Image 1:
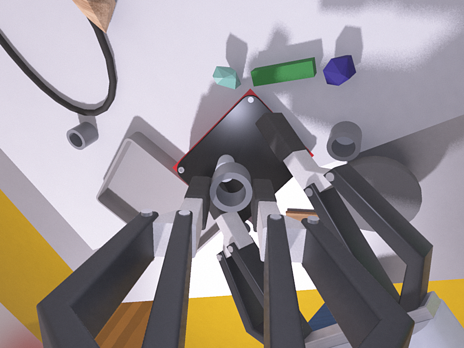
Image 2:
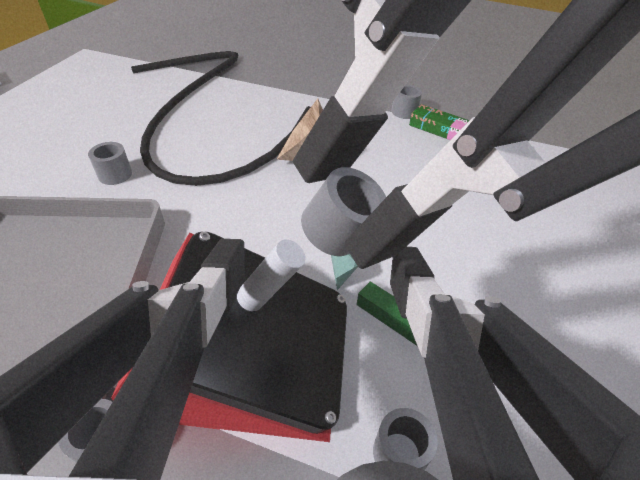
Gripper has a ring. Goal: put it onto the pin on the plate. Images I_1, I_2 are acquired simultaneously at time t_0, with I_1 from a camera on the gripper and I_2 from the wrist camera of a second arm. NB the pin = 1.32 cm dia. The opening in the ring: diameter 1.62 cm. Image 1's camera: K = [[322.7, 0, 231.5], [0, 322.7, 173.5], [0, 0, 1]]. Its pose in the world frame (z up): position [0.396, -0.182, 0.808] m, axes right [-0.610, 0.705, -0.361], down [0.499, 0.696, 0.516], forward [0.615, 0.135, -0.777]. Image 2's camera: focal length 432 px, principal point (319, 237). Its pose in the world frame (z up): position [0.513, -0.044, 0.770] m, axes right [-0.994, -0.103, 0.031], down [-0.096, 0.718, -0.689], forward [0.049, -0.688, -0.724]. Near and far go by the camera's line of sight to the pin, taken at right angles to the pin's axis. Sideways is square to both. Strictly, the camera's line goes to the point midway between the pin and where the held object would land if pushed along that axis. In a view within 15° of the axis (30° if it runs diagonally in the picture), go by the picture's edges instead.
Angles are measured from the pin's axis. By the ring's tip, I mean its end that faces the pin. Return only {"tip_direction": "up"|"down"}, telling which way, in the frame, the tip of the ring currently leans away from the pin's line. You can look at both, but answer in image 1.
{"tip_direction": "up"}
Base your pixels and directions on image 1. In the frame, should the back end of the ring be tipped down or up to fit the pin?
up
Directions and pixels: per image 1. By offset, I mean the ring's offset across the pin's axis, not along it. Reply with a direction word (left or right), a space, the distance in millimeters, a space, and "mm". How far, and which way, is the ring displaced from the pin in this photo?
right 4.8 mm
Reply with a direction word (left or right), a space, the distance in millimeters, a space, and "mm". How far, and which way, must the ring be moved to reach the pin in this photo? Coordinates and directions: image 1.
left 4.8 mm
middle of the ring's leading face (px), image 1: (231, 180)
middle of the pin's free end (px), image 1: (224, 172)
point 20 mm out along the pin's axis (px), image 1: (223, 178)
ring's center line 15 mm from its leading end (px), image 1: (231, 189)
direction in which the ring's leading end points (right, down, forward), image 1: [0.01, -0.31, 0.95]
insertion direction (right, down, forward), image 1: [0.01, -0.20, 0.98]
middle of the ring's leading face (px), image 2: (330, 228)
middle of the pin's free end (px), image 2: (291, 253)
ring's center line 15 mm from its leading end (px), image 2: (350, 204)
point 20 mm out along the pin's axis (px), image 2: (317, 224)
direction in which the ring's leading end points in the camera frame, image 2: [-0.44, 0.53, 0.73]
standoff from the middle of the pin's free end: 0.0243 m
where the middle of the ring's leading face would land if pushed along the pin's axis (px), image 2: (297, 263)
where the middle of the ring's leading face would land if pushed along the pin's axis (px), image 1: (231, 172)
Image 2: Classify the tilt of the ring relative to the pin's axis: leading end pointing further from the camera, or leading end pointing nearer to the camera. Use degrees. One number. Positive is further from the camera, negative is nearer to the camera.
6
